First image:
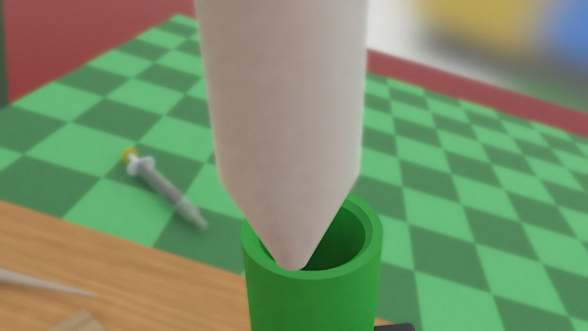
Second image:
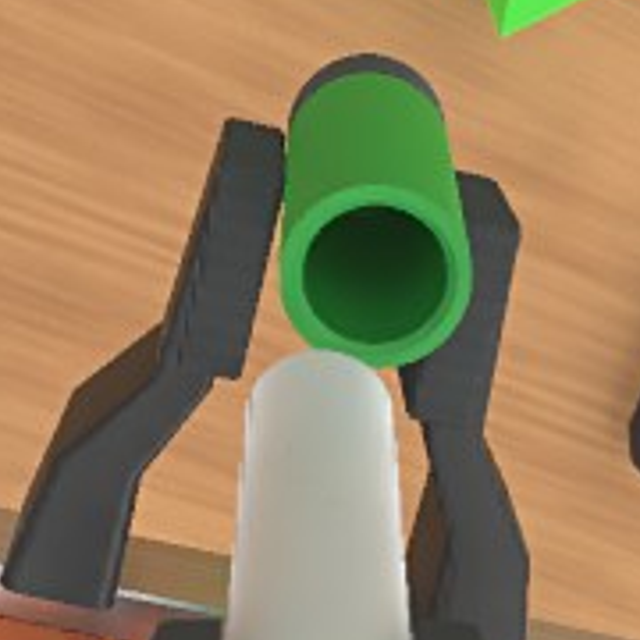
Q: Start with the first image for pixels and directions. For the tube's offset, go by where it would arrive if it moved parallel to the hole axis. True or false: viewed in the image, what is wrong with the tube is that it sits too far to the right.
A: False
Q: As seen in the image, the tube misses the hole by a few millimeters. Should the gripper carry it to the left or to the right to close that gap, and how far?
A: To the right, 2.1 mm
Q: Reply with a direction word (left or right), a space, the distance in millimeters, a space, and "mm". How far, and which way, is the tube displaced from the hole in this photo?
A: left 2.1 mm
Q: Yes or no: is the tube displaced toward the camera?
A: Yes
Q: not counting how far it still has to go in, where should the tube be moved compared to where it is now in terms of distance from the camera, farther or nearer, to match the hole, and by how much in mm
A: farther, 8.5 mm
